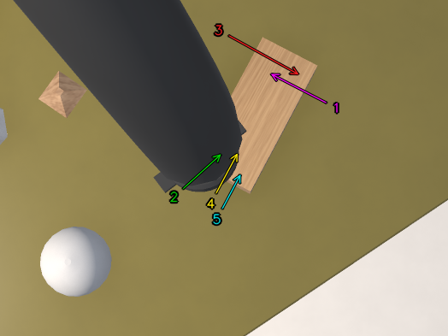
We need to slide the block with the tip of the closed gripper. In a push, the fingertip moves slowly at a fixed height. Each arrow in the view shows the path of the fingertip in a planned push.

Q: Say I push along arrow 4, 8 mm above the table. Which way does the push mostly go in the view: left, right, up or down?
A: up

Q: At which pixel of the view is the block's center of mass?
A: [256, 116]

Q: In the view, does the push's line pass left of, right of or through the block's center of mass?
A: Through it

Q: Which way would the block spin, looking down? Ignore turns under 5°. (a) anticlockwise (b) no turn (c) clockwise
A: b
